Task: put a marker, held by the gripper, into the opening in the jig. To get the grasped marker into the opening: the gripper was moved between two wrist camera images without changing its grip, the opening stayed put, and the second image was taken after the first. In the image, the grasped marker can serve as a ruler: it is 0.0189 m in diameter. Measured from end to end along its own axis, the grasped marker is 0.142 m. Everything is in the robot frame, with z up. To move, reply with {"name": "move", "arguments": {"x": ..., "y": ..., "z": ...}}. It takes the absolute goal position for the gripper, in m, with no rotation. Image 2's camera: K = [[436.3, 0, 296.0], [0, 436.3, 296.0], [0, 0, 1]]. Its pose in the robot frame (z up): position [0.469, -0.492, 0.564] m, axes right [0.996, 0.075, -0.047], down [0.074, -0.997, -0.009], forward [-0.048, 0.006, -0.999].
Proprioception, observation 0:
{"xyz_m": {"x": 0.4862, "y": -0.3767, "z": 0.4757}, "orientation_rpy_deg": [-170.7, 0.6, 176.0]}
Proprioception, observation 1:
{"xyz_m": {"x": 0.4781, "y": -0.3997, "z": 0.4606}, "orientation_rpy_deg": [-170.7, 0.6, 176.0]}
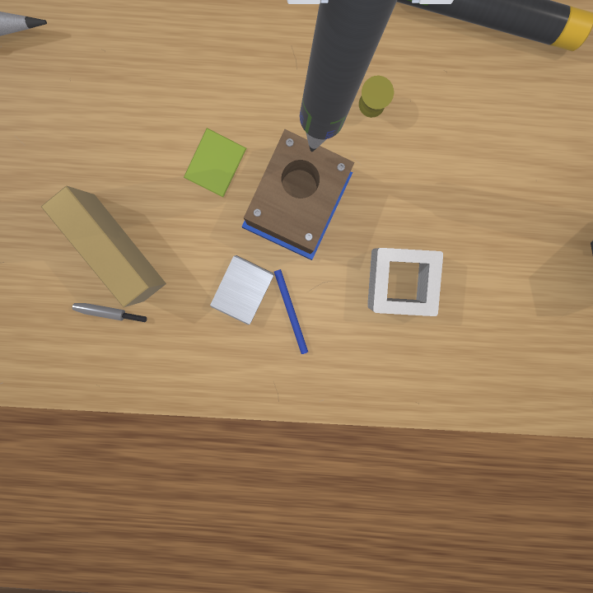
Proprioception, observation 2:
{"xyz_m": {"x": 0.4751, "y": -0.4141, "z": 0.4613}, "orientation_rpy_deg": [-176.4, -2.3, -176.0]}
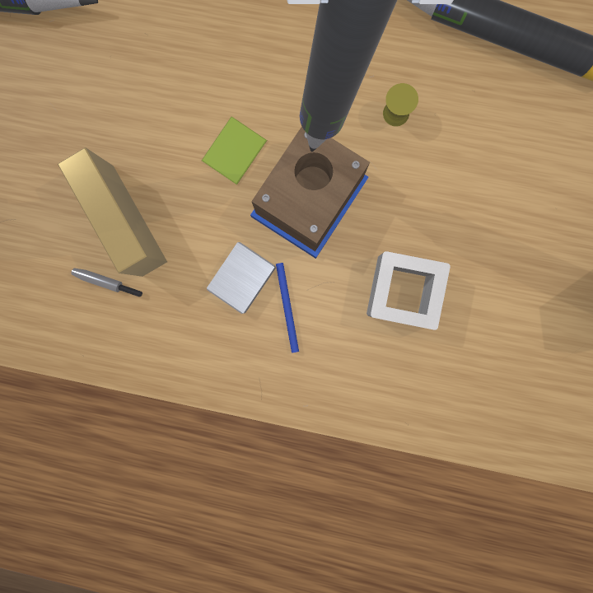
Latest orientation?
[-176.4, -2.3, -176.0]
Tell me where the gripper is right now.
{"x": 0.4751, "y": -0.4141, "z": 0.4613}
